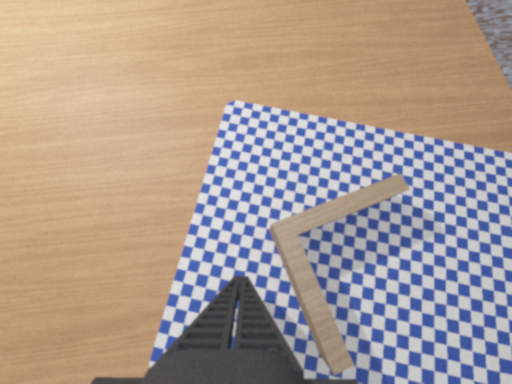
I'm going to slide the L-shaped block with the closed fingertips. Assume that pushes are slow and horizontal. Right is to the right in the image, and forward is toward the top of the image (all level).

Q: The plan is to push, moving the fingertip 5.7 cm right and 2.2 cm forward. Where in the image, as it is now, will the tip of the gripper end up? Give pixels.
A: (312, 251)

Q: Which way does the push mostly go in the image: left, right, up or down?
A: right

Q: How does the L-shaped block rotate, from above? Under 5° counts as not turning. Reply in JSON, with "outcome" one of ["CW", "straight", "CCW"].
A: {"outcome": "straight"}

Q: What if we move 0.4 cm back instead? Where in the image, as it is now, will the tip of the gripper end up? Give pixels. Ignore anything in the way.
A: (240, 285)

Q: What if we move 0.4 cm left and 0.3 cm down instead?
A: (236, 280)
